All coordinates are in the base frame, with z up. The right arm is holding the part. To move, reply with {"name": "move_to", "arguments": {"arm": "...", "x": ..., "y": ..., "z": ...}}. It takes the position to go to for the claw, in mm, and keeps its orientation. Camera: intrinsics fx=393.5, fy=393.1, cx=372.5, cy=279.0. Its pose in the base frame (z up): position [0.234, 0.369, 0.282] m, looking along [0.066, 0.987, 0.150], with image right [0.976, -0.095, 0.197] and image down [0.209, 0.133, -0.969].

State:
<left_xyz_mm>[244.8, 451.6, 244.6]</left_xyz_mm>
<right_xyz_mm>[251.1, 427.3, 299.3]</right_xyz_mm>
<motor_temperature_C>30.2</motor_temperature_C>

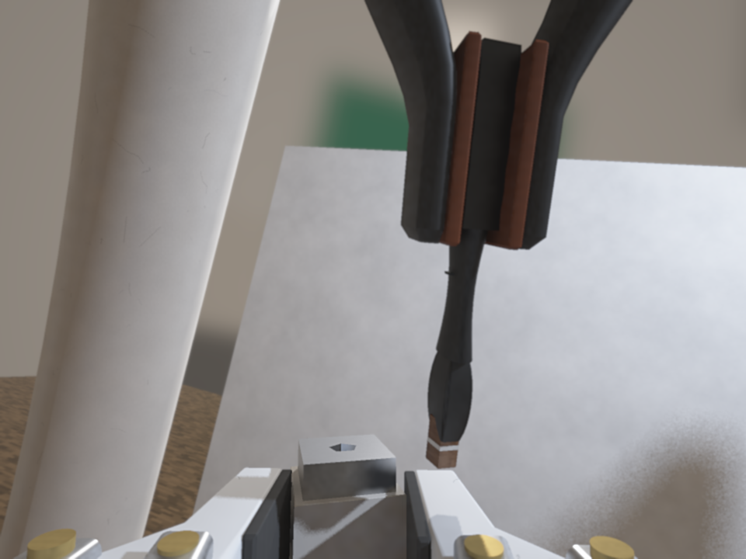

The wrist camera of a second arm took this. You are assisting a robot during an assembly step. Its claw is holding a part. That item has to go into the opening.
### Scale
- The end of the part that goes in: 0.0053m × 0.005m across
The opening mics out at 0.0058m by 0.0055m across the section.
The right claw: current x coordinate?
251.1
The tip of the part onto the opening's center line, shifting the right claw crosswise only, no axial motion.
{"name": "move_to", "arguments": {"arm": "right", "x": 235.1, "y": 442.7, "z": 296.1}}
